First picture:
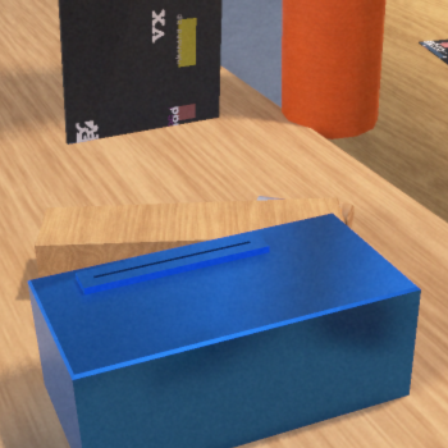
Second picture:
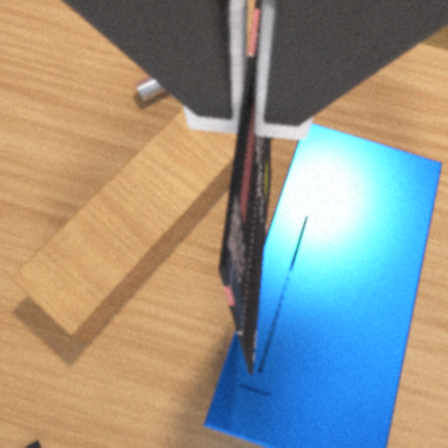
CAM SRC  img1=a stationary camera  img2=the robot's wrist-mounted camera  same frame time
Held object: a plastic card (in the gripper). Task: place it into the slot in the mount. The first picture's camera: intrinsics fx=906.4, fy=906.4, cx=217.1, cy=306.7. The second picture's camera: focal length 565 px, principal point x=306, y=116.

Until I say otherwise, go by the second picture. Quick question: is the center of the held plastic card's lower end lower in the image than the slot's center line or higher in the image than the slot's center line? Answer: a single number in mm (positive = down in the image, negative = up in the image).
2

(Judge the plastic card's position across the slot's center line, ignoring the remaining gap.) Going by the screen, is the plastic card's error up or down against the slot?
The error is down on the screen.

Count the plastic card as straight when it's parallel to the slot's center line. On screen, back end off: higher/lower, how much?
Higher, 5°

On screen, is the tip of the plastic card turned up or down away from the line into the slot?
down

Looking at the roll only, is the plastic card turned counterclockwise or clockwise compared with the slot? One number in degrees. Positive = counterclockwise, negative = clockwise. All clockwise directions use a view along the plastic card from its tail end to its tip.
13

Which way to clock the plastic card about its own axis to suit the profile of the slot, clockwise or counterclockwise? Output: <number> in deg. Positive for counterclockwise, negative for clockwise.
-13

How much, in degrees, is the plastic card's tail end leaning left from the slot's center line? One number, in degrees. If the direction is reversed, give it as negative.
2

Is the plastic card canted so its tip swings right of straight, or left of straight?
Right

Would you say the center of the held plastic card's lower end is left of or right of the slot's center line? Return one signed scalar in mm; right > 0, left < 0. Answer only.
-8

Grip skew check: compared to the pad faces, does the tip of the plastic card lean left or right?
right
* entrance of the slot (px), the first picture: x=174, y=259
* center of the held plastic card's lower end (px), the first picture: x=146, y=130
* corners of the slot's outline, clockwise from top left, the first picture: x=96, y=275, x=246, y=241, x=248, y=243, x=97, y=277
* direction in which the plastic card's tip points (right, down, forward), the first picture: [-0.02, 0.88, 0.47]
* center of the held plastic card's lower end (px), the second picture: x=261, y=267
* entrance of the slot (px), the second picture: x=284, y=289
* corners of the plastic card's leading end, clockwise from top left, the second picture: x=268, y=182, x=271, y=182, x=253, y=368, x=249, y=368
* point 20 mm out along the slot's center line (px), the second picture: x=287, y=277
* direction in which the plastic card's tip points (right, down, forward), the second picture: [-0.04, 0.53, 0.84]
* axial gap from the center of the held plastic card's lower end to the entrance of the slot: 42 mm
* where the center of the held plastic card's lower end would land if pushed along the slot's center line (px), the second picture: x=260, y=293
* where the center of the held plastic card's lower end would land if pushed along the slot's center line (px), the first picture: x=155, y=251
